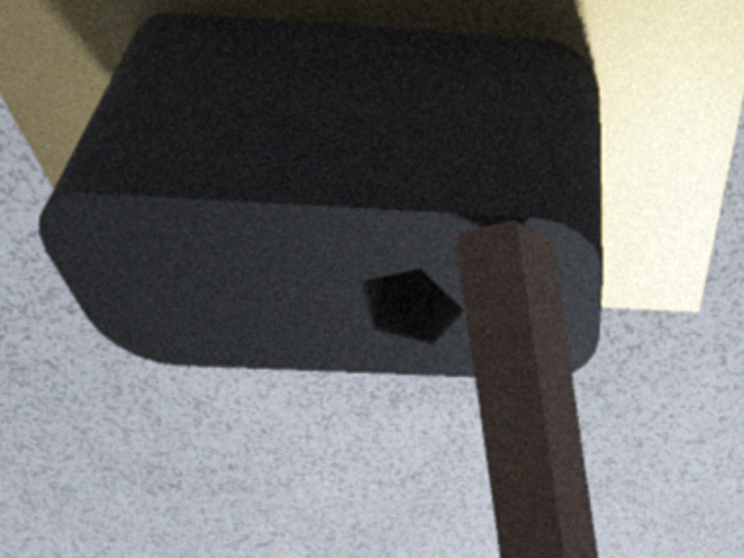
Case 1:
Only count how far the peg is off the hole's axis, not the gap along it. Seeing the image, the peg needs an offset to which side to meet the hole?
The left
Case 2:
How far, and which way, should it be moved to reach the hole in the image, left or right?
12.3 mm left
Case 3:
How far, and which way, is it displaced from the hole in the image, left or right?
12.3 mm right
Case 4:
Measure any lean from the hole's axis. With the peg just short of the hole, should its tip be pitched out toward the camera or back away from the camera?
Back away from the camera
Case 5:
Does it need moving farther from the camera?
Yes.
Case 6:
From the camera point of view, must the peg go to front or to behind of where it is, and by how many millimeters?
To behind, 21.8 mm
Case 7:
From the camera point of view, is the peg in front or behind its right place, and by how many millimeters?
In front, 21.8 mm
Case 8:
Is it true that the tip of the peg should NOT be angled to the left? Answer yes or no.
yes
